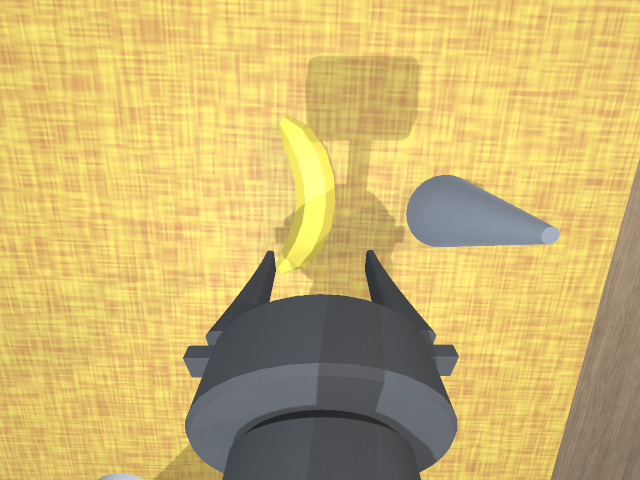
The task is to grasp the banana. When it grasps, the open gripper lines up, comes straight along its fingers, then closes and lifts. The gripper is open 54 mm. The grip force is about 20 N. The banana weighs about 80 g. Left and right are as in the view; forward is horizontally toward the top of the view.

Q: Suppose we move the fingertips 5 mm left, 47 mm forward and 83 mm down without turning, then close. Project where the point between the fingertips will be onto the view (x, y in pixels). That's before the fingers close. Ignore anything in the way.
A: [314, 181]

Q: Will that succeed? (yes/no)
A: yes
